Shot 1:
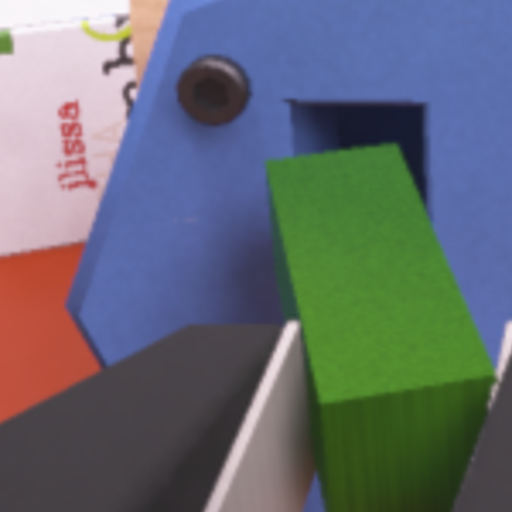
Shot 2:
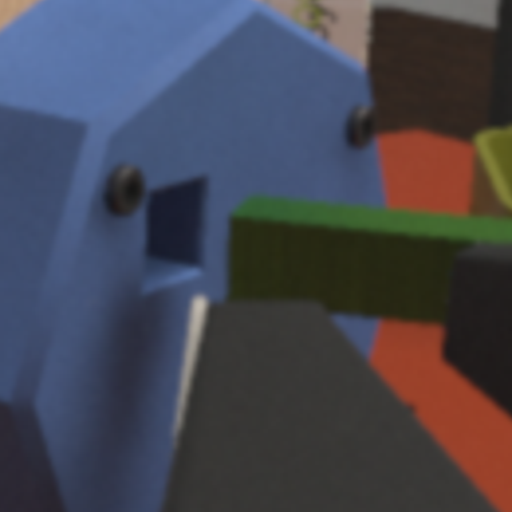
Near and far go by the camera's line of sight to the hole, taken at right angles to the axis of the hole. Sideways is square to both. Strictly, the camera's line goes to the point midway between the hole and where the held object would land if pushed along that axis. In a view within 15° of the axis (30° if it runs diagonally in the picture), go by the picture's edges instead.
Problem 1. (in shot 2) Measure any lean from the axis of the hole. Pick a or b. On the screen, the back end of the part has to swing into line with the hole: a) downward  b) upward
a

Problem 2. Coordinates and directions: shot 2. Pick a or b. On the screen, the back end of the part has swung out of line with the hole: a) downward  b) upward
b

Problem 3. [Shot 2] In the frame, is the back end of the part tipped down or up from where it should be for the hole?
up

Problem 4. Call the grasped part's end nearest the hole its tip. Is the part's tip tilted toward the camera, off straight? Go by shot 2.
Yes.
